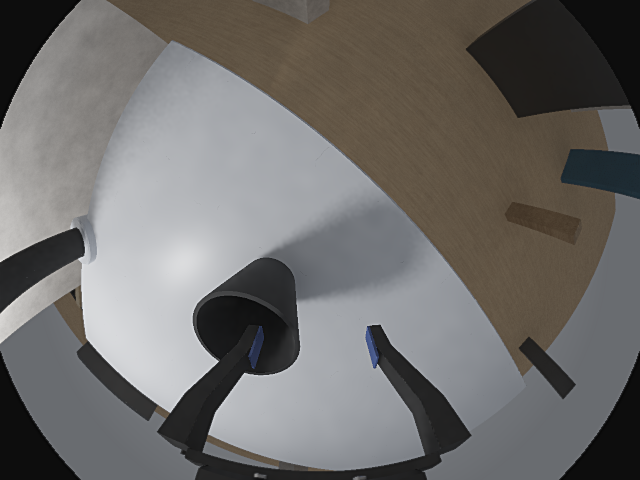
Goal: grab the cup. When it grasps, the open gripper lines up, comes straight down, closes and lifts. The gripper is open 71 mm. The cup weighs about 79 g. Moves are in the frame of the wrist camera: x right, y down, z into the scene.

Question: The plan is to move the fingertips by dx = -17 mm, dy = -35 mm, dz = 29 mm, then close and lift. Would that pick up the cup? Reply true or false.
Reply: false

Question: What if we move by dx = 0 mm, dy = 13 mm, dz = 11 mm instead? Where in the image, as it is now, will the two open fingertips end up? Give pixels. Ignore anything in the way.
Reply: (268, 341) and (361, 341)

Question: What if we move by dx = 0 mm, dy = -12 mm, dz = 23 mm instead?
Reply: (269, 305) and (360, 305)
